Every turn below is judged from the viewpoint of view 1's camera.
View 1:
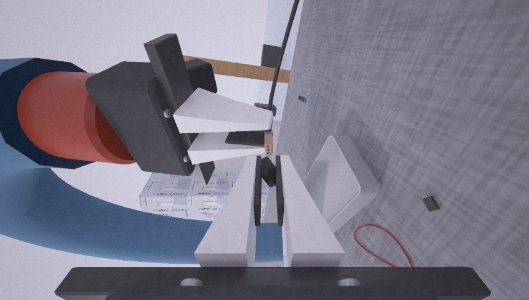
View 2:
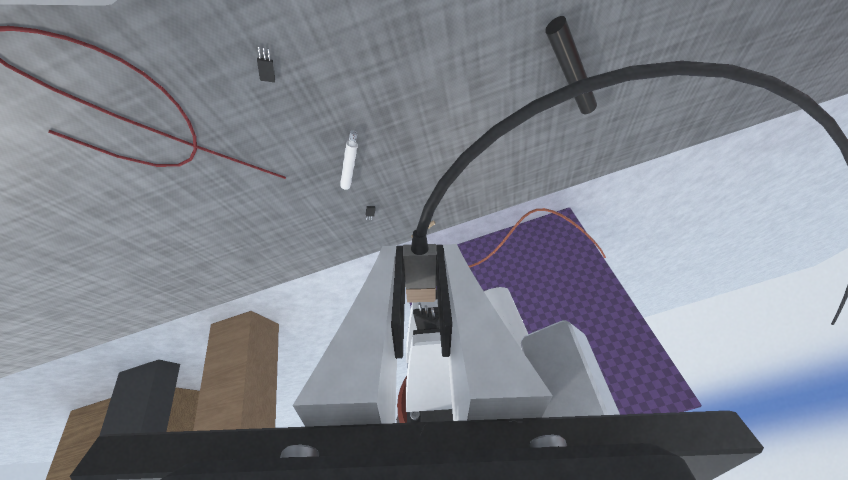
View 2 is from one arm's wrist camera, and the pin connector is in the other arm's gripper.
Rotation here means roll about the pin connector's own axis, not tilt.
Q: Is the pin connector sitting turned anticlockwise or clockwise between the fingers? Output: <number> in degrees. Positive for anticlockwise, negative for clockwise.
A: 29.9

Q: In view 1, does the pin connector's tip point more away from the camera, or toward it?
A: away
